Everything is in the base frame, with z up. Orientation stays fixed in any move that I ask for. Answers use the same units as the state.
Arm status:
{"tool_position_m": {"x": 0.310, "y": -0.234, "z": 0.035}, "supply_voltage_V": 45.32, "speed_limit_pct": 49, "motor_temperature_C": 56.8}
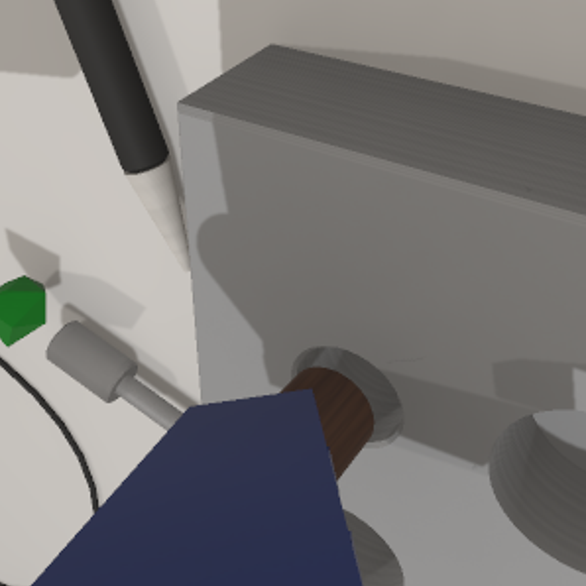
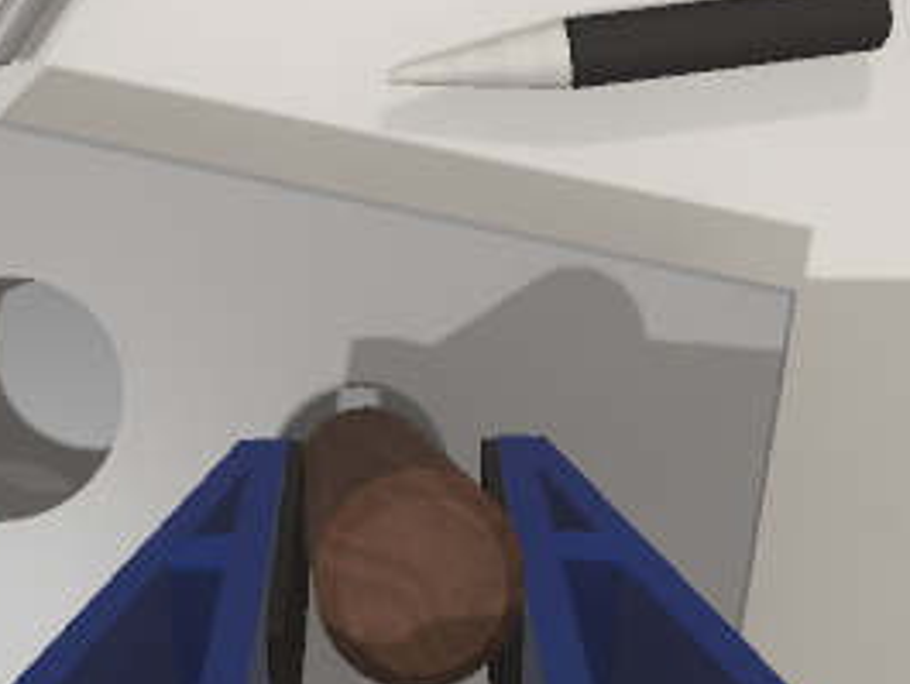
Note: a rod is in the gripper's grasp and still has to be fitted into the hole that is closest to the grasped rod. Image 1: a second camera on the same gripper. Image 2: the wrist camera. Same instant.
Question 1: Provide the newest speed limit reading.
49%
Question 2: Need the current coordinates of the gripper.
{"x": 0.310, "y": -0.234, "z": 0.035}
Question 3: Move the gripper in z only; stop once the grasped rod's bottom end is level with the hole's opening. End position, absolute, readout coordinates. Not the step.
{"x": 0.310, "y": -0.234, "z": 0.033}
